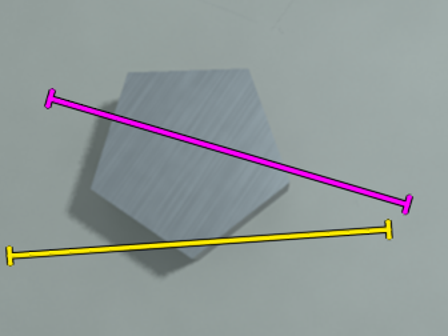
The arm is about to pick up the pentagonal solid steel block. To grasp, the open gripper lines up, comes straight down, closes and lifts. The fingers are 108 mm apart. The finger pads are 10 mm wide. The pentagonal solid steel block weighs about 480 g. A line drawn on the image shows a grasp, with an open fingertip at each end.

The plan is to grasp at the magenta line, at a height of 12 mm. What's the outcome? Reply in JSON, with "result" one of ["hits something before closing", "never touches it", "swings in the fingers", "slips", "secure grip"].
{"result": "secure grip"}
